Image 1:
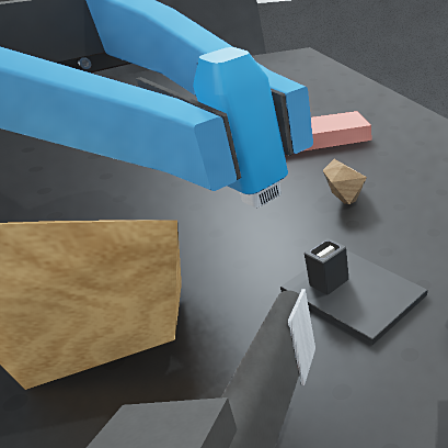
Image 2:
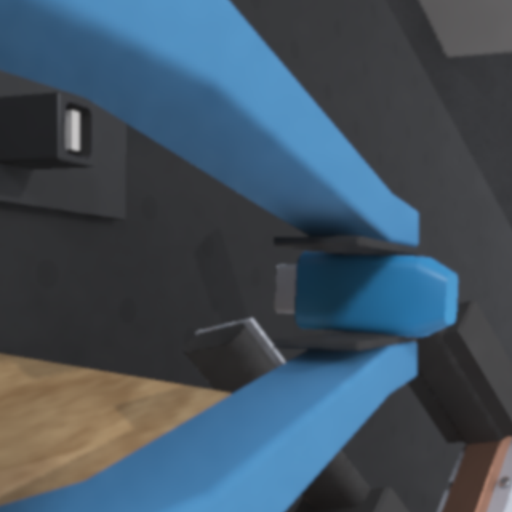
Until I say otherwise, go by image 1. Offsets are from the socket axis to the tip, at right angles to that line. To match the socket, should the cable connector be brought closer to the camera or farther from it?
Farther
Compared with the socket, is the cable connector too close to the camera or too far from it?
Too close
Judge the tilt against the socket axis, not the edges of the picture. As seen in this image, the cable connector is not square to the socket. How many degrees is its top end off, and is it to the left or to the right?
2 degrees, to the left
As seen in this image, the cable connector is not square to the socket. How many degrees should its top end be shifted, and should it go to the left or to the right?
2 degrees, to the right
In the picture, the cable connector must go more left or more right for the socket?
More right
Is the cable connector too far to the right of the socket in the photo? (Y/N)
N
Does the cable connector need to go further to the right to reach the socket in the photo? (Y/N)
Y
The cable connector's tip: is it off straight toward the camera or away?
Away, by 2°.
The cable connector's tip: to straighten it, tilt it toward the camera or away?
Toward, by 2°.
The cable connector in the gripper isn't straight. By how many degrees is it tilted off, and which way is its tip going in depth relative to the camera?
2°, tip away from the camera
